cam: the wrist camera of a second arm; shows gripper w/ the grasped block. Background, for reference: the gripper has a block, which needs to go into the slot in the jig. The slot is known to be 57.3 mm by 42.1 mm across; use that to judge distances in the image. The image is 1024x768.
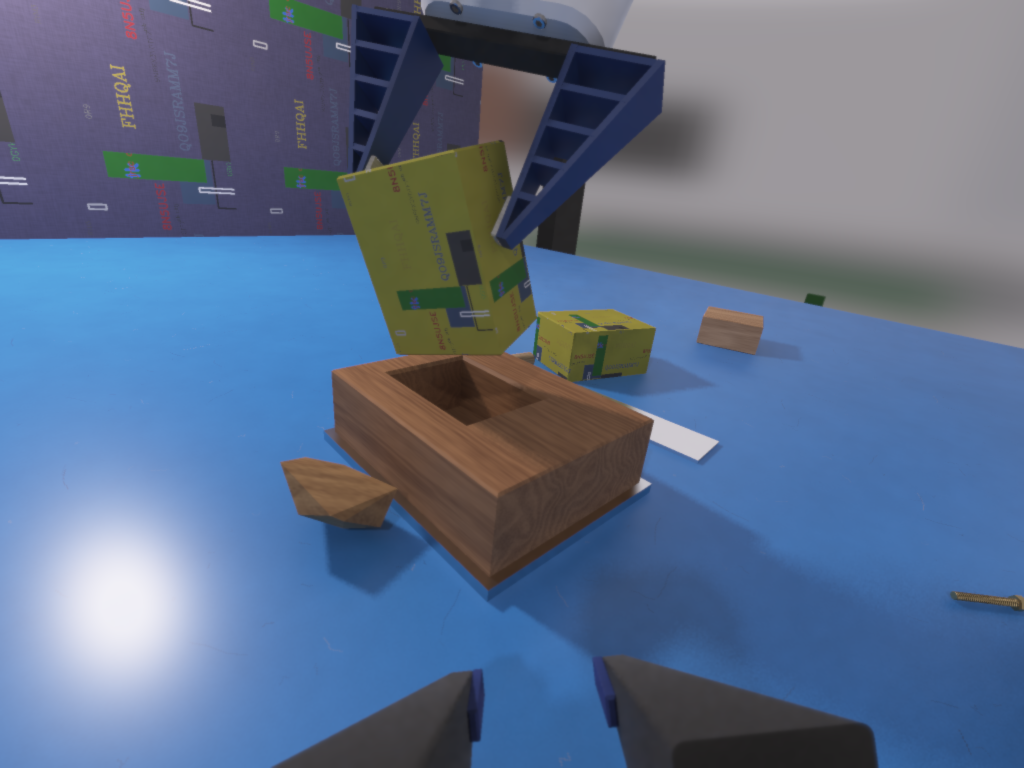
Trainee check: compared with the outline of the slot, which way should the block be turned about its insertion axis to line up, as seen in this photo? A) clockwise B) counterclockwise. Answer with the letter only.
A
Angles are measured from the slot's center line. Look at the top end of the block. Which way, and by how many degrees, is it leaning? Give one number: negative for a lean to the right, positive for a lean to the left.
+17°
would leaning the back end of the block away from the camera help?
yes
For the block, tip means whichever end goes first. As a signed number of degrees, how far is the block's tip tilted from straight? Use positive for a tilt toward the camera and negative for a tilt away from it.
-3°
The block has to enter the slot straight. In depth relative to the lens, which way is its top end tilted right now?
Toward the lens
